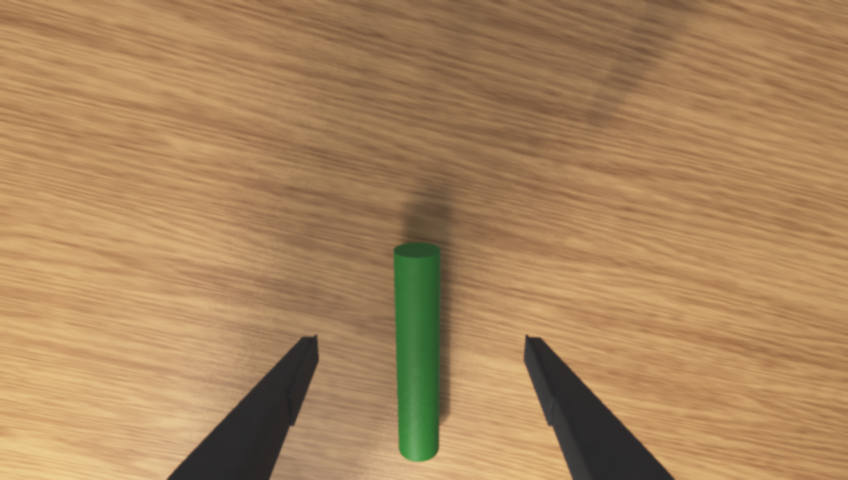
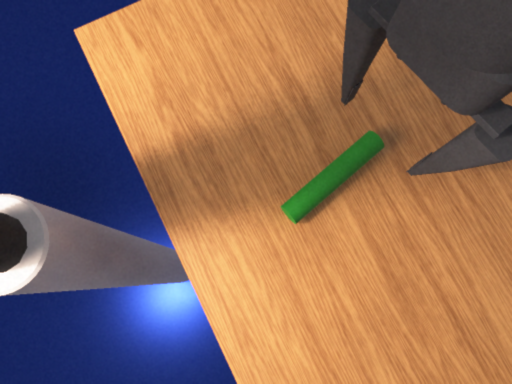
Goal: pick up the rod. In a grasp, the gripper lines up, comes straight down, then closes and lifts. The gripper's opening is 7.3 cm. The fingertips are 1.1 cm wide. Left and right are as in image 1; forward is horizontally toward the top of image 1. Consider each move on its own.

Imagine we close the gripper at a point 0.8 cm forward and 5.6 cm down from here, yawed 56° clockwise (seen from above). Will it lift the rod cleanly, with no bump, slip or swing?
No.

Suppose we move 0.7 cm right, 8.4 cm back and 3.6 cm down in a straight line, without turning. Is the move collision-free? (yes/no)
yes

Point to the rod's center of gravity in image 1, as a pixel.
(418, 355)
